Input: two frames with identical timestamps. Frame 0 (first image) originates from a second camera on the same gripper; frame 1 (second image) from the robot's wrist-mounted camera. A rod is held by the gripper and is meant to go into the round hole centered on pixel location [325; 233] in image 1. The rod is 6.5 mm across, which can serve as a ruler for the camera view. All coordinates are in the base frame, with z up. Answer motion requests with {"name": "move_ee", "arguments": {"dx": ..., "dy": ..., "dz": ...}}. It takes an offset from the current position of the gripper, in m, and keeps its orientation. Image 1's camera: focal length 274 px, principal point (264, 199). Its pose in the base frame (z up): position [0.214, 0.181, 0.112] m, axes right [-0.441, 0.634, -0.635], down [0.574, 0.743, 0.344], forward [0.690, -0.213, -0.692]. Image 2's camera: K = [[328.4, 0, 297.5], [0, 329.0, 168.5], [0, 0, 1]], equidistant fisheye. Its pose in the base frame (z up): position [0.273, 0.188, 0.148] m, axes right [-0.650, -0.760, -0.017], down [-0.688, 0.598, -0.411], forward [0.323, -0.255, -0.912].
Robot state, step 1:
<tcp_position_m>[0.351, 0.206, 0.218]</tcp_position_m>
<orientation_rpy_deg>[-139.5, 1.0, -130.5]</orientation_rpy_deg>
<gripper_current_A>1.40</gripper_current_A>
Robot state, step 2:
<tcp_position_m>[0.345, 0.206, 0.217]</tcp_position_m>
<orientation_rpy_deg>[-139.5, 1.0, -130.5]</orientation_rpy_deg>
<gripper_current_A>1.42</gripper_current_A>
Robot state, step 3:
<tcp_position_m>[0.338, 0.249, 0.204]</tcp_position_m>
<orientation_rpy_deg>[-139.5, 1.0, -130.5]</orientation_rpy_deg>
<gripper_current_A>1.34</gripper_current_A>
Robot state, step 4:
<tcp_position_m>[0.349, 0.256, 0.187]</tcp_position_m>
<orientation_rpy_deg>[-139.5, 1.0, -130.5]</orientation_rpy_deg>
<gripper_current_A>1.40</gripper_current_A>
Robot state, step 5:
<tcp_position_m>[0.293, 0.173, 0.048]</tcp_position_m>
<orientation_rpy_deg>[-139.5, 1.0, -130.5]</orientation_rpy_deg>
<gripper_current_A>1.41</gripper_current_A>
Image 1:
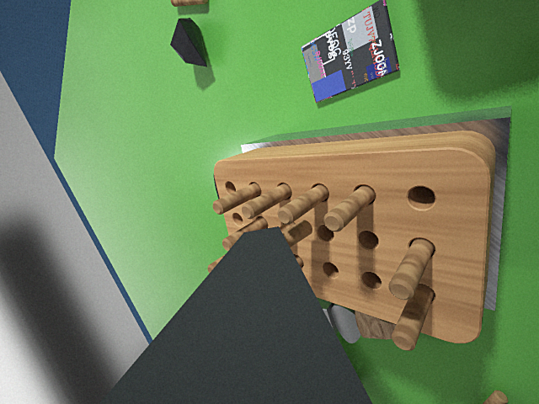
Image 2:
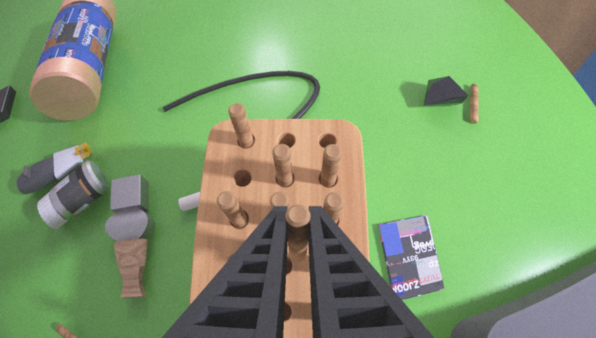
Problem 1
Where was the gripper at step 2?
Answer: [0.345, 0.206, 0.217]
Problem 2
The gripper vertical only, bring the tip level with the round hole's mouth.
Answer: {"name": "move_ee", "arguments": {"dx": 0.000, "dy": 0.000, "dz": -0.007}}
